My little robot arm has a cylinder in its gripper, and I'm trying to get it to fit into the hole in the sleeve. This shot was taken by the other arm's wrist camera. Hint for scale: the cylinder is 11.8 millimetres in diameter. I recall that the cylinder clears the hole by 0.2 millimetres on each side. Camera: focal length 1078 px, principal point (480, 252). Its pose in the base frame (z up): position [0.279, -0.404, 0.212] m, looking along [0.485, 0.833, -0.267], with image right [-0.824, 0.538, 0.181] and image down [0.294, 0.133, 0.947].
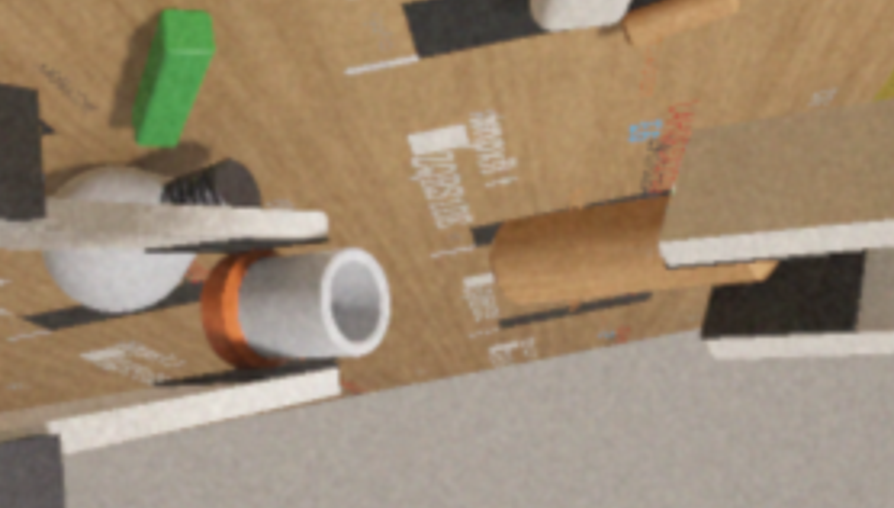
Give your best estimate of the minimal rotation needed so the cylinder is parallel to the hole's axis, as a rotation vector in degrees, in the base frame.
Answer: [0, 1, 0]

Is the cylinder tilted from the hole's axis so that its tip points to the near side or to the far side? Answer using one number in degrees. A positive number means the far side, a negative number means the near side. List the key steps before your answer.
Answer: Tip at (503, 262)
20 mm back along its center line: (636, 246)
If it were straight, that would be at (635, 250)
The difference has a component of 0.7 px to the far side
At about 3.16 px/mm, that's 0.7 / 3.16 = 0.2 mm
Its back end leans asin(0.2 / 20) = 1° that way, so its tip points to the near side
Final answer: -1

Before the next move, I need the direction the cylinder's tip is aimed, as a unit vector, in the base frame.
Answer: [0.98, -0.01, -0.19]

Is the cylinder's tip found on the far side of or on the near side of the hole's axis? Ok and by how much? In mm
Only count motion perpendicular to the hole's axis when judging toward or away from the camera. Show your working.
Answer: Tip at (503, 262), hole at (358, 300)
Gap along the axis ≈ 22.0 mm
Pushed straight in, it lands at (378, 274)
Its miss has a component of 22.0 px to the far side
Scale that way ≈ 4.2 px/mm
Offset = 22.0 / 4.2 = 5.2 mm
Final answer: 5.2 mm to the far side

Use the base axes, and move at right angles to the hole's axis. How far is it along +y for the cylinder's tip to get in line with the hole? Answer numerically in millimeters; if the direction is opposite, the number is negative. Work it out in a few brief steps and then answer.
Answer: Move toward the bottom of the picture ≈ 3.6 mm, along [0.21, 0.16, 0.96]
Move to the far side ≈ -5.2 mm, along [-0.03, 0.99, -0.16]
y: 3.6 × 0.16 + -5.2 × 0.99 = -4.6 mm
Final answer: -4.6

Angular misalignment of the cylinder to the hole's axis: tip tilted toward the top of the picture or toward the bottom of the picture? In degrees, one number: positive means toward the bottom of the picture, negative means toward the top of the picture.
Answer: 1

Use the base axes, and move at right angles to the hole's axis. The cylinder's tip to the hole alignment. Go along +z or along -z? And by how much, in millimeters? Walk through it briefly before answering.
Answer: Move toward the bottom of the picture ≈ 3.6 mm, along [0.21, 0.16, 0.96]
Move to the far side ≈ -5.2 mm, along [-0.03, 0.99, -0.16]
z: 3.6 × 0.96 + -5.2 × -0.16 = 4.3 mm
Final answer: 4.3 mm +z

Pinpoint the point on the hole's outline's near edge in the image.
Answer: (331, 303)

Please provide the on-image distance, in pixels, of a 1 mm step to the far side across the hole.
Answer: 4.3

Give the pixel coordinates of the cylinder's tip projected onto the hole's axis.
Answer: (486, 290)
